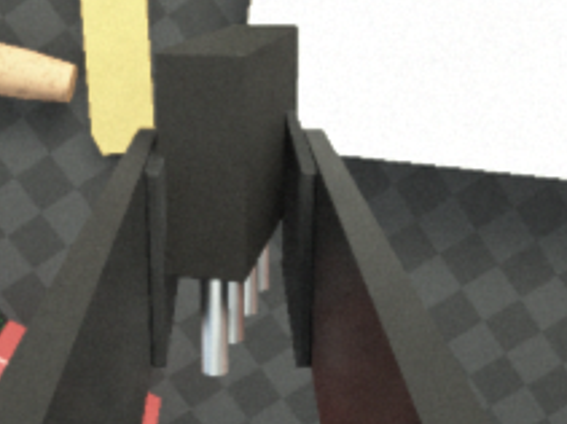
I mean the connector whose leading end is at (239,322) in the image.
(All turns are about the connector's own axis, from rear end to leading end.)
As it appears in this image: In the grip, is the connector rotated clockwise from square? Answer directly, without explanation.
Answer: Yes
